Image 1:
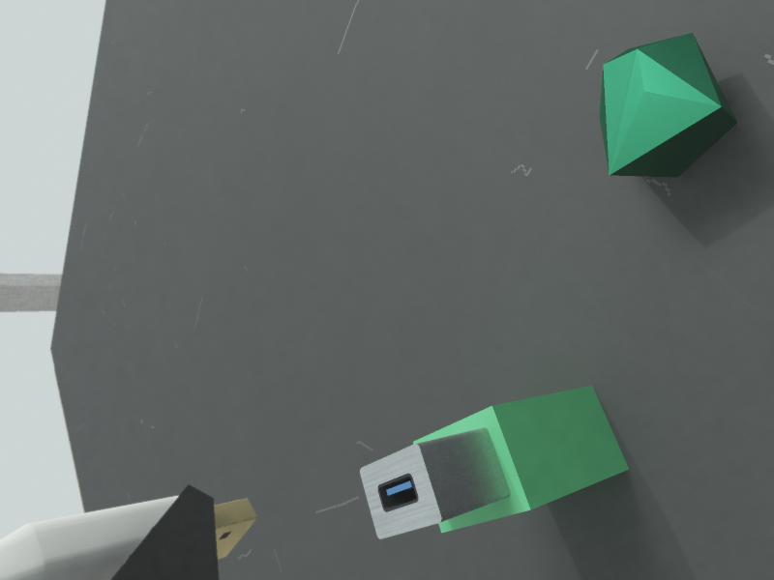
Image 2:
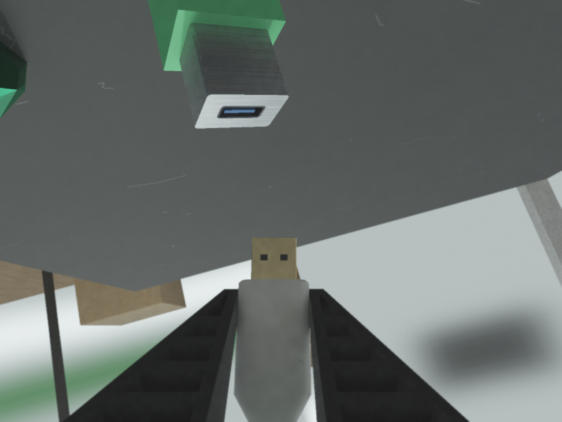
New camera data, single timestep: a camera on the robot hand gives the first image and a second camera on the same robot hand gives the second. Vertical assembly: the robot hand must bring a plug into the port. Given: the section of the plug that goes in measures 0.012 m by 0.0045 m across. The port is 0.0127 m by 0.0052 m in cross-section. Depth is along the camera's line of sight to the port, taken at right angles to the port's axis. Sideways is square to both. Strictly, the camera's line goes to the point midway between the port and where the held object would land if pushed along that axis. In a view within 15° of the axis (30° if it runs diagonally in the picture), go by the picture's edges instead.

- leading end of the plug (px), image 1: [237, 527]
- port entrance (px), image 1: [397, 493]
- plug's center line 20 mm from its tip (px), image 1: [140, 553]
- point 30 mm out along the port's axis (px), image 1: [283, 527]
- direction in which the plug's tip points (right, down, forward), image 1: [0.56, 0.14, 0.81]
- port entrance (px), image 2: [241, 112]
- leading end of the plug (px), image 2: [274, 239]
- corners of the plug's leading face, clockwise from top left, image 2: [251, 236], [296, 236], [295, 242], [253, 242]
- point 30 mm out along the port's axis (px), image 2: [267, 206]
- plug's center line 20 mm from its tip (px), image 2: [273, 313]
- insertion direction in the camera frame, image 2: [-0.27, -0.93, 0.26]
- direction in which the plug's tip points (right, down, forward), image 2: [0.00, -0.92, 0.39]
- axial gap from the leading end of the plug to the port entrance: 0.0390 m
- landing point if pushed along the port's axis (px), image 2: [240, 116]
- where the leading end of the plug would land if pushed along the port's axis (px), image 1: [392, 482]

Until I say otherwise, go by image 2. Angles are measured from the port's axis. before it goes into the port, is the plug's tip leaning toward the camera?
no

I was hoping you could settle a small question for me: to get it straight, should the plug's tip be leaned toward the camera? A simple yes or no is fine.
Yes

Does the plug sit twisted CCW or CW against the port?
It sits twisted 24° CCW.

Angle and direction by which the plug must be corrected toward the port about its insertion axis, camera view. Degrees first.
24° clockwise

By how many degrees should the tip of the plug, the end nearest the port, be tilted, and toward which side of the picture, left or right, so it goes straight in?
15° to the left

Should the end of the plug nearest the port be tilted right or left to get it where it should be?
left

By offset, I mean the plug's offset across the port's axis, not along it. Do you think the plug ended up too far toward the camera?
No
